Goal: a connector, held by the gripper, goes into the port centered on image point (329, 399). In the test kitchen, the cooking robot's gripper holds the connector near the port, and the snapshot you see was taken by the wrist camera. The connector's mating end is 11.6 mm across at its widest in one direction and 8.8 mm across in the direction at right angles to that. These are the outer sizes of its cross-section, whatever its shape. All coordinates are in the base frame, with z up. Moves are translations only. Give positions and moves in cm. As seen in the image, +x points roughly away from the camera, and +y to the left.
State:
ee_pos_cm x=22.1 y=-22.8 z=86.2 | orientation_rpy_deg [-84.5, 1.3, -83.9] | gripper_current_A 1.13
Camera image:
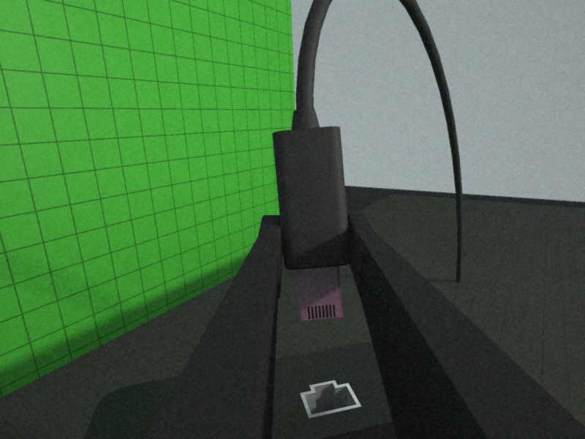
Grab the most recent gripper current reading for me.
1.13 A

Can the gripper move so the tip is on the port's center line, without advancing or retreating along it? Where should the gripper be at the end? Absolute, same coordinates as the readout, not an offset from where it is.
x=21.0 y=-23.0 z=86.2
